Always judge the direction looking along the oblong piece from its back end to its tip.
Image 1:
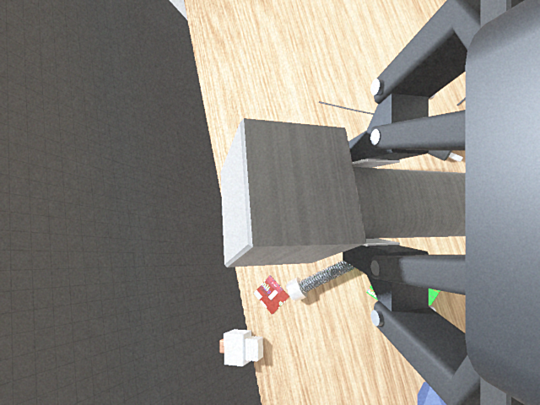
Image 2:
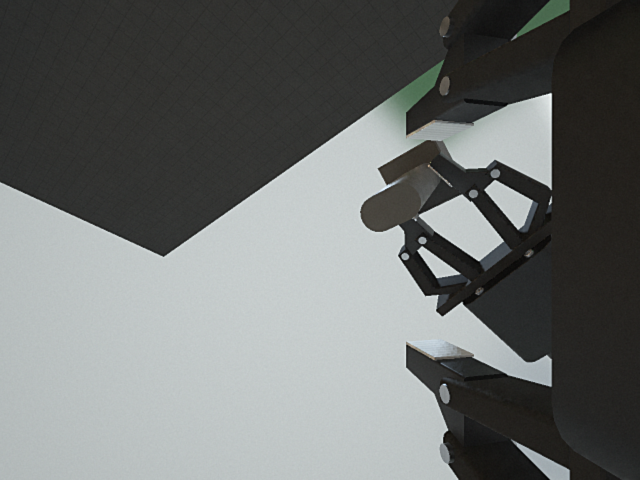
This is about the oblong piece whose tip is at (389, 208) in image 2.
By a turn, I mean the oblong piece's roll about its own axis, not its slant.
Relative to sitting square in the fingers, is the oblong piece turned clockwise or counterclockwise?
counterclockwise
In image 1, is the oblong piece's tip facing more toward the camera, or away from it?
away
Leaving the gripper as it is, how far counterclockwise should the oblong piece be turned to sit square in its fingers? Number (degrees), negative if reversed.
-18
